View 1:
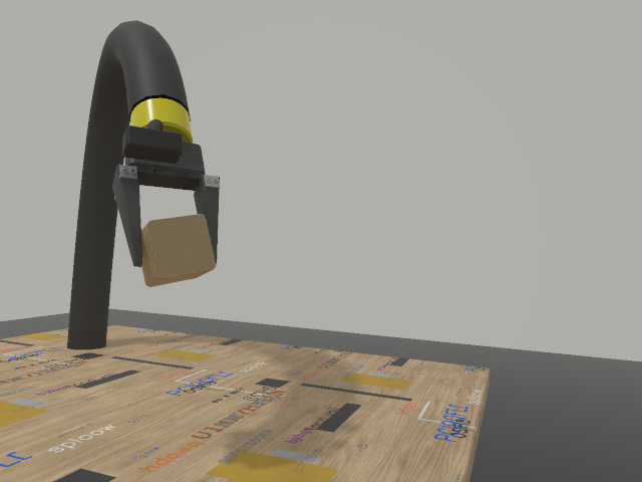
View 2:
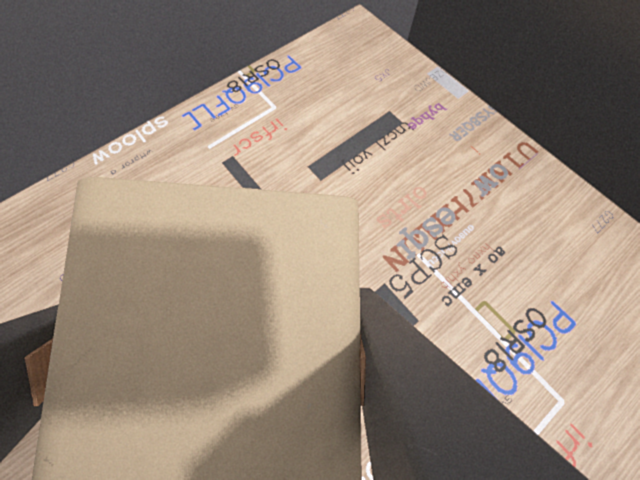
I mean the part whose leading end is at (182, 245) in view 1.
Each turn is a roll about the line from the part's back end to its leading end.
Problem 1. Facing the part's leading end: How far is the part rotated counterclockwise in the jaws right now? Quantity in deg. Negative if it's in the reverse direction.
12
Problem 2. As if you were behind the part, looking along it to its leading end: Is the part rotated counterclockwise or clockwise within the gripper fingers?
Clockwise
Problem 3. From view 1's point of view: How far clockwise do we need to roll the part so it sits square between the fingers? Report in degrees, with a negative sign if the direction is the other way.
12
